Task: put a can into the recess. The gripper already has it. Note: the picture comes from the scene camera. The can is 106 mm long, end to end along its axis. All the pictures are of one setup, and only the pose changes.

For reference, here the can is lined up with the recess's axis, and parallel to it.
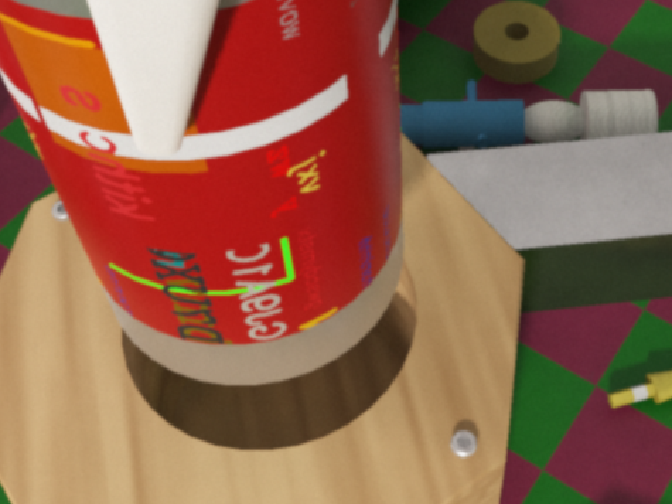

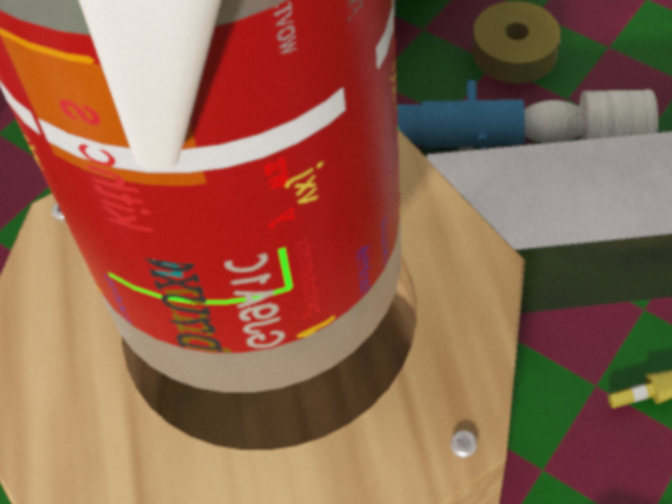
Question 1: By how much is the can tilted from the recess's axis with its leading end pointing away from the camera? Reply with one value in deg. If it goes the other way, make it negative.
0
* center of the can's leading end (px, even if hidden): [256, 264]
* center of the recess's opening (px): [270, 311]

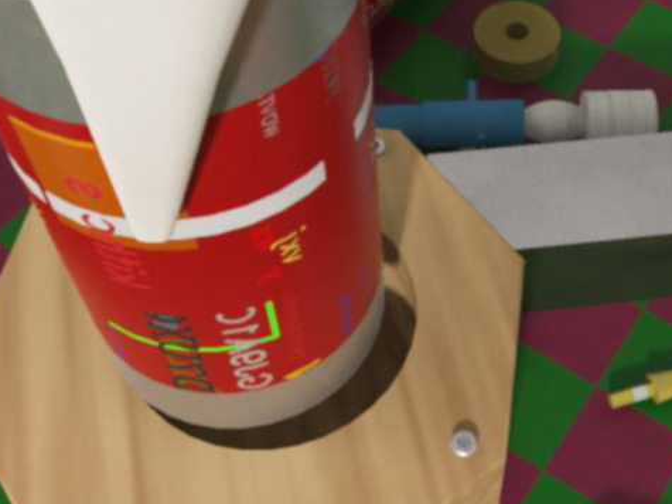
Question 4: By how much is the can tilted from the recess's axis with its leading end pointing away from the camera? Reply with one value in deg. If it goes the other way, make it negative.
0
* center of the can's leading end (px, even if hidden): [247, 304]
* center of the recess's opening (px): [270, 311]

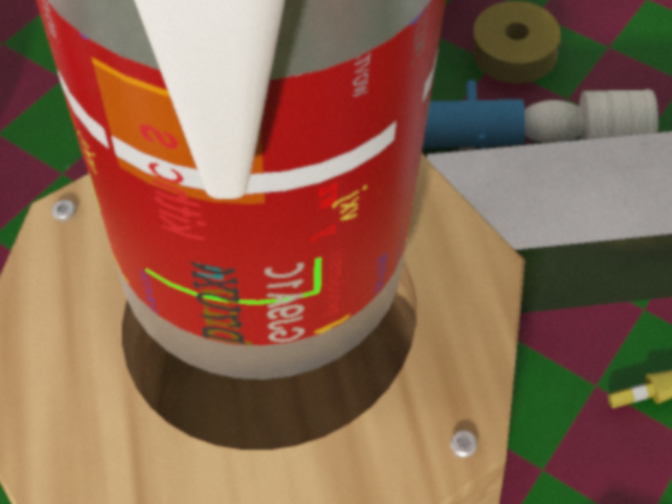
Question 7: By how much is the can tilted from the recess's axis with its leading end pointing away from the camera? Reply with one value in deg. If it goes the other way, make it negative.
4
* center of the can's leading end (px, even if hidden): [264, 254]
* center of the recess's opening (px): [270, 311]

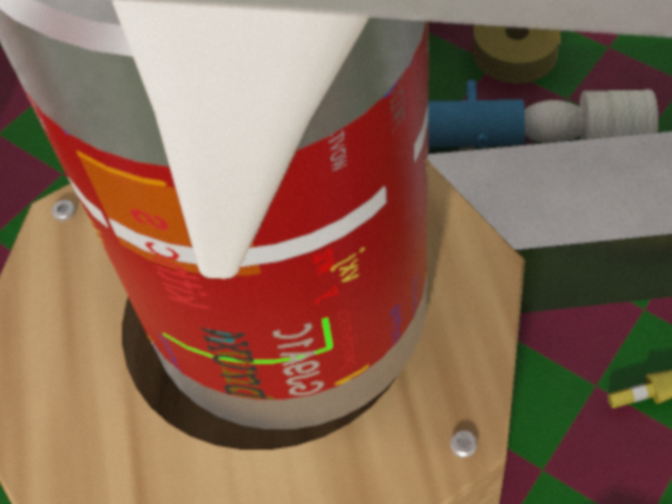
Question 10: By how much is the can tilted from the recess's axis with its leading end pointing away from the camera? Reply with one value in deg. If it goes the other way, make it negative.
3
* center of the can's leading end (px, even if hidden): [291, 302]
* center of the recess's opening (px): [270, 311]

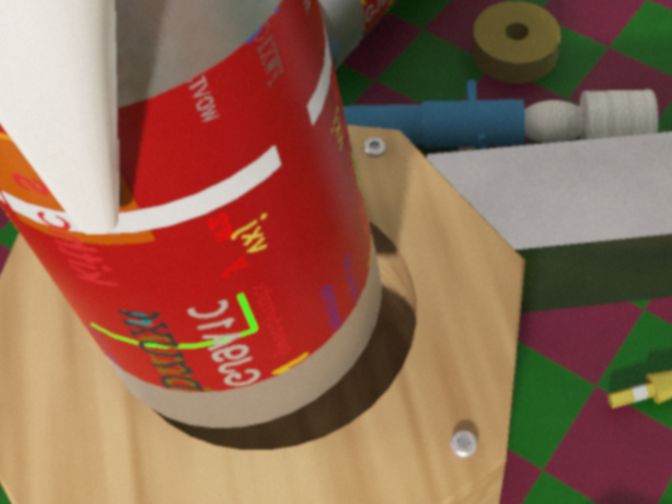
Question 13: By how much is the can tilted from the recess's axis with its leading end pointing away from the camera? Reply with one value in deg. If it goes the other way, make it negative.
-2
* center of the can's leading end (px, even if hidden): [246, 304]
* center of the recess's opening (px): [270, 311]

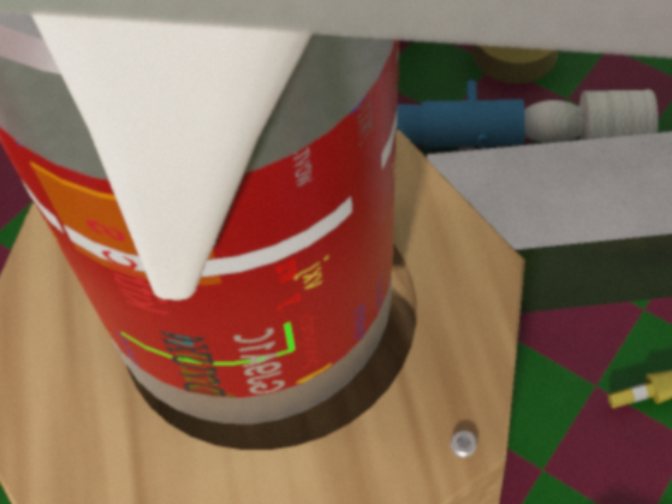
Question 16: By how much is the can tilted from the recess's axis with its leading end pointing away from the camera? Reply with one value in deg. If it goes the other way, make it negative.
6
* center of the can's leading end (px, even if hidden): [253, 292]
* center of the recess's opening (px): [270, 311]

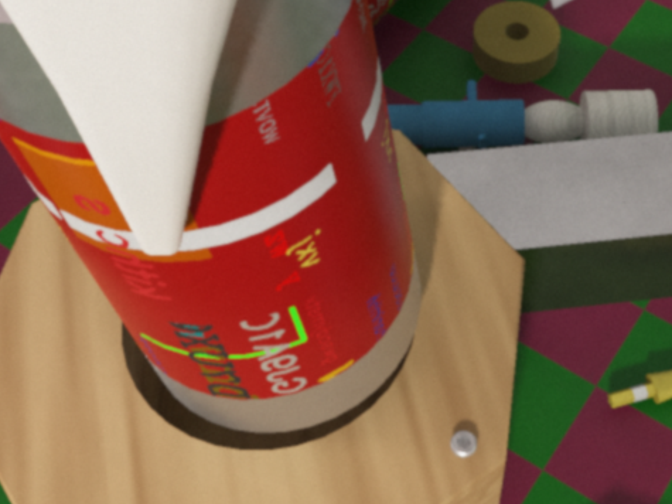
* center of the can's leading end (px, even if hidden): [286, 308]
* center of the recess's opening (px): [270, 311]
